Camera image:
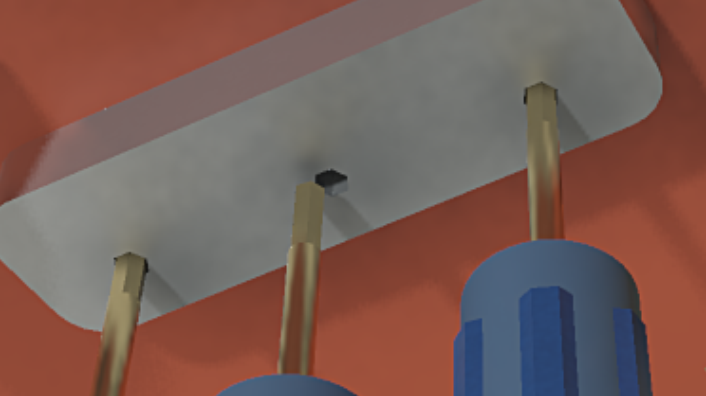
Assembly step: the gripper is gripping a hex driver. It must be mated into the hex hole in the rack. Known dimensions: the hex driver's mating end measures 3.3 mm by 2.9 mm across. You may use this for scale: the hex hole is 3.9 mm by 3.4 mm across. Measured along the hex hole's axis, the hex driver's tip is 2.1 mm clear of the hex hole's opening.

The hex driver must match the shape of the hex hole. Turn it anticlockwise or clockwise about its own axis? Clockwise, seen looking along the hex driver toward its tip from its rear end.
Anticlockwise

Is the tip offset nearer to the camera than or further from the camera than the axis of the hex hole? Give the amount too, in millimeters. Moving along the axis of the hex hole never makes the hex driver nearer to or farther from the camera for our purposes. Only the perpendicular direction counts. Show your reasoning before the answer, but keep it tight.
Tip at (309, 191), hex hole at (331, 182)
Gap along the axis ≈ 2.1 mm
Pushed straight in, it lands at (311, 178)
Its miss has a component of 2.0 px nearer to the camera
Scale that way ≈ 7.25 px/mm
Offset = 2.0 / 7.25 = 0.3 mm
Answer: 0.3 mm nearer

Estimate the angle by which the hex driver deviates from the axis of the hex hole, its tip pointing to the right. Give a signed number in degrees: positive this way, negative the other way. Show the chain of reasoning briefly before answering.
Tip at (309, 191)
20 mm back along its center line: (299, 322)
If it were straight, that would be at (297, 325)
The difference has a component of 1.5 px to the right
At about 10.73 px/mm, that's 1.5 / 10.73 = 0.1 mm
Its rear end leans asin(0.1 / 20) = 0° that way
Answer: 0

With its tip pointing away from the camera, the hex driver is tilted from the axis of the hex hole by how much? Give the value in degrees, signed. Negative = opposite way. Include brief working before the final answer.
Tip at (309, 191)
20 mm back along its center line: (299, 322)
If it were straight, that would be at (297, 325)
The difference has a component of 2.7 px nearer to the camera
At about 7.34 px/mm, that's 2.7 / 7.34 = 0.4 mm
Its rear end leans asin(0.4 / 20) = 1° that way, so its tip points further from the camera
Answer: 1
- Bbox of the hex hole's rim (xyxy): [314, 169, 348, 196]
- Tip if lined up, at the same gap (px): (330, 196)
